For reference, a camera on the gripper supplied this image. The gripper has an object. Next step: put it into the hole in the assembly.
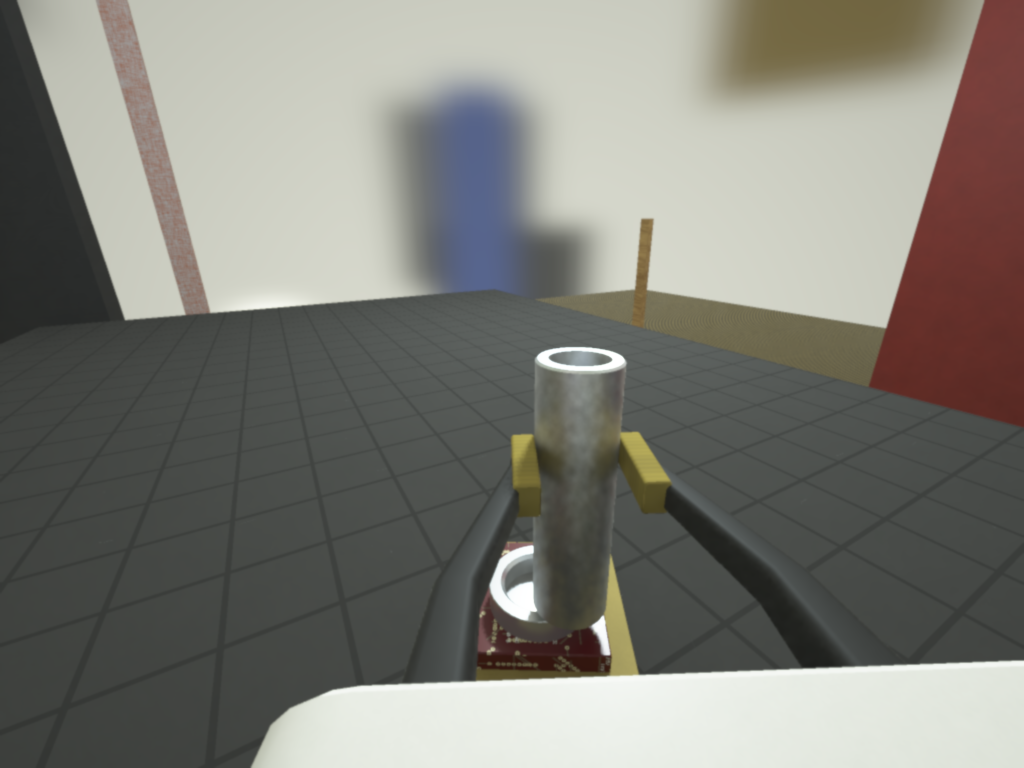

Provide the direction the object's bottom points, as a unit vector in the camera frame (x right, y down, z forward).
[0.00, 0.94, 0.33]
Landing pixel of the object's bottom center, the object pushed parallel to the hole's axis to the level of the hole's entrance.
(569, 602)
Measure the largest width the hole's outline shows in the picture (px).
69
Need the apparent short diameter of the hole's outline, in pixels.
52
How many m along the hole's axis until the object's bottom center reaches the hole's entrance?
0.0023 m
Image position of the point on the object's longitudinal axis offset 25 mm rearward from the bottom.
(571, 554)
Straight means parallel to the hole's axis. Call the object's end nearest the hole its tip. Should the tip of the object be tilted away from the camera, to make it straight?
Yes
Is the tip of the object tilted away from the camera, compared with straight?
No
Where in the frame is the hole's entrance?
(538, 579)
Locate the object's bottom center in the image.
(569, 598)
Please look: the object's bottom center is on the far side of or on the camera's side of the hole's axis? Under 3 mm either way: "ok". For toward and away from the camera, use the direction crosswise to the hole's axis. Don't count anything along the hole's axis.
camera's side
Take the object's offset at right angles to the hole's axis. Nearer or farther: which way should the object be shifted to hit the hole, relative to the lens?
Farther
